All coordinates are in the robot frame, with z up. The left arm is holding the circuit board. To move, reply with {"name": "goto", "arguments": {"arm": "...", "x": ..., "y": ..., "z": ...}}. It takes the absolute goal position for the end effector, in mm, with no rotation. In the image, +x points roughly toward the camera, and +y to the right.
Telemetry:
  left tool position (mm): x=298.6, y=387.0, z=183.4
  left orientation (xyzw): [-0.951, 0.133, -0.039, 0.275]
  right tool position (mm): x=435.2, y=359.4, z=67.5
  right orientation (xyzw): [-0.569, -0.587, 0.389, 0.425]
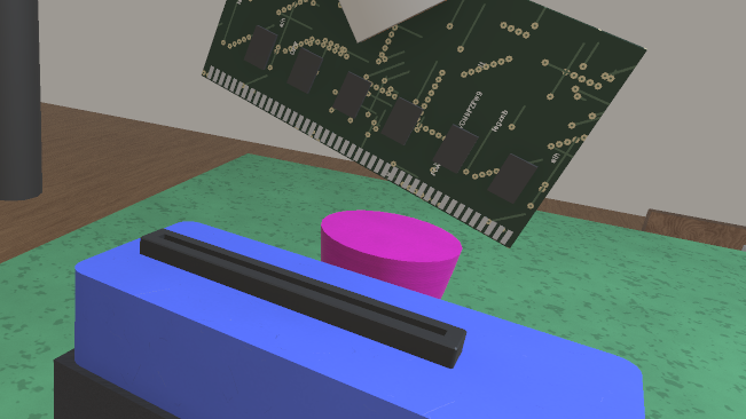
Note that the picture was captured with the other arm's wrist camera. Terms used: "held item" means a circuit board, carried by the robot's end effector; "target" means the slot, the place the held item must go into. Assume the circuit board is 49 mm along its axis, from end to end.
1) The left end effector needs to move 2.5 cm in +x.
{"name": "goto", "arguments": {"arm": "left", "x": 323.6, "y": 387.0, "z": 183.4}}
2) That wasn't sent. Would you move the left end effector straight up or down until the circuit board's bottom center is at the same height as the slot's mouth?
{"name": "goto", "arguments": {"arm": "left", "x": 298.6, "y": 387.0, "z": 142.0}}
